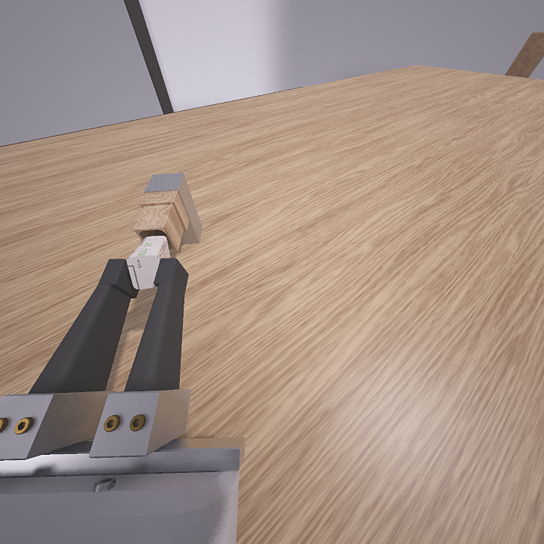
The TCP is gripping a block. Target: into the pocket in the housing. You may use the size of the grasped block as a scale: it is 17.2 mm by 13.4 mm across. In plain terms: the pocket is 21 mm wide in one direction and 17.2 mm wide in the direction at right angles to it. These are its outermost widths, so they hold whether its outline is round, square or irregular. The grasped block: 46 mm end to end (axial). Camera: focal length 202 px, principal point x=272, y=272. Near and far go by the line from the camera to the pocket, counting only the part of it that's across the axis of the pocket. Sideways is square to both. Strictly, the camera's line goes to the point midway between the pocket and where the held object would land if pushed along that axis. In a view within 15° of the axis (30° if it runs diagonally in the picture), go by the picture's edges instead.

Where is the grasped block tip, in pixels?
x=157, y=248

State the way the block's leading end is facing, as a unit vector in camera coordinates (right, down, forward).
[-0.36, -0.36, 0.86]

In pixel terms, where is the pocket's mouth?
x=157, y=241

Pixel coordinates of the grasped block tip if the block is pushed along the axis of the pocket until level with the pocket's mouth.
x=160, y=241

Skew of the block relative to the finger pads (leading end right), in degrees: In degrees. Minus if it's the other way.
-20

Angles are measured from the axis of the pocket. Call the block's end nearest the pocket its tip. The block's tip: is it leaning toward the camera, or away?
away

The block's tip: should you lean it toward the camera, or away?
toward

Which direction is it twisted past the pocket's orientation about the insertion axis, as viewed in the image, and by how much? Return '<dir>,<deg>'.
clockwise,9

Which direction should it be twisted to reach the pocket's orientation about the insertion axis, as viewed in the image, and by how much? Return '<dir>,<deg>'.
counterclockwise,9

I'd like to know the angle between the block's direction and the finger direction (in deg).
42 deg

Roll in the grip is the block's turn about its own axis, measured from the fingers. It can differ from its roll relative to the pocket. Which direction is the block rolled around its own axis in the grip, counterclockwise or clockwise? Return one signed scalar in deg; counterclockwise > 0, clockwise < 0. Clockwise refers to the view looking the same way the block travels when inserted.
-2
